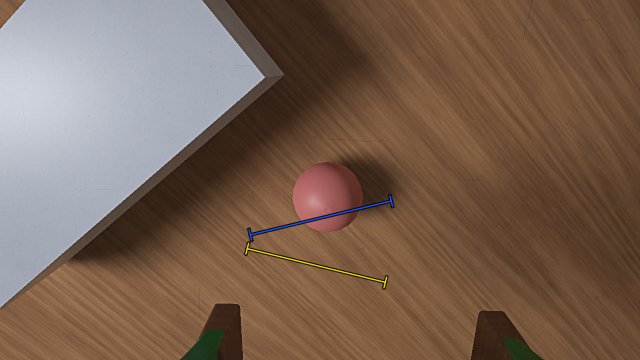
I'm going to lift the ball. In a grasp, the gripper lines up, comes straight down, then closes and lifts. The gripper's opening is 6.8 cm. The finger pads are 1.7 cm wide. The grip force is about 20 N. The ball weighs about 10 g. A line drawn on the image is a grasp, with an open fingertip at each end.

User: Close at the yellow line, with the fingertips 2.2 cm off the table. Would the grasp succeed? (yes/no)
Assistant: no
